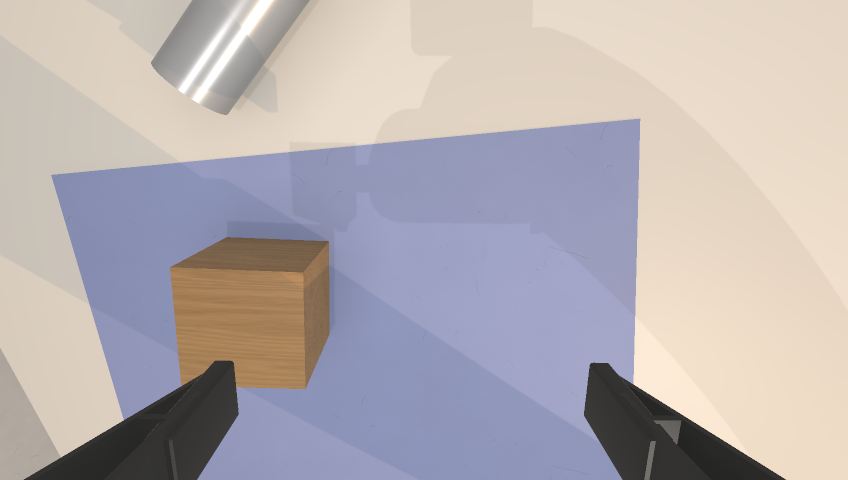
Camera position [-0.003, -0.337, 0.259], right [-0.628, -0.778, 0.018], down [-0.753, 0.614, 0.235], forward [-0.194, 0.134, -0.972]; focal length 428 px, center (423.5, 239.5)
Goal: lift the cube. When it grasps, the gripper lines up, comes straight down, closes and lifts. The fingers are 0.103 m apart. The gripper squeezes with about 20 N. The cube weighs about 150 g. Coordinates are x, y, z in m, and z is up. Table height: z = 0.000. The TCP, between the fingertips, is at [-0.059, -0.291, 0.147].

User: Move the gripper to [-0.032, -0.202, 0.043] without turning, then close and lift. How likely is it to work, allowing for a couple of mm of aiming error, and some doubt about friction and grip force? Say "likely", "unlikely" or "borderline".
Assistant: likely
